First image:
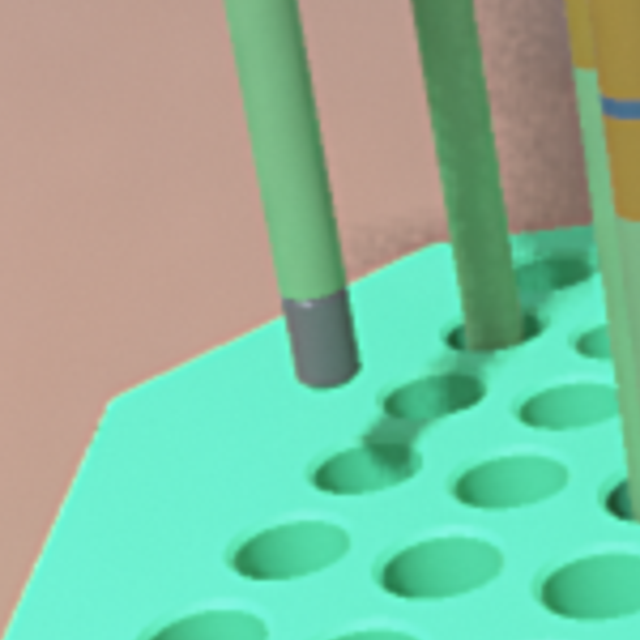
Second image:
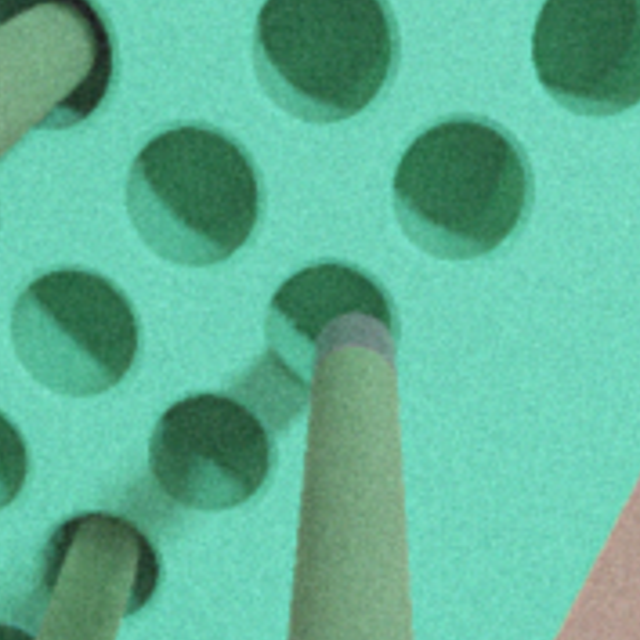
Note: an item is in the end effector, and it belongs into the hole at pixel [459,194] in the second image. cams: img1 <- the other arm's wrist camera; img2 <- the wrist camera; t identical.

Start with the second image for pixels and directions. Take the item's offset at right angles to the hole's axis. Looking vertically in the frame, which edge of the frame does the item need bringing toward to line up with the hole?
The top edge
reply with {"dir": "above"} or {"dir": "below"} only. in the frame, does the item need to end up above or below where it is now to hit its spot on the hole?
{"dir": "above"}
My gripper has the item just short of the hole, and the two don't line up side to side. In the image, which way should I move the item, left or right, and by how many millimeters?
Right, 12.5 mm
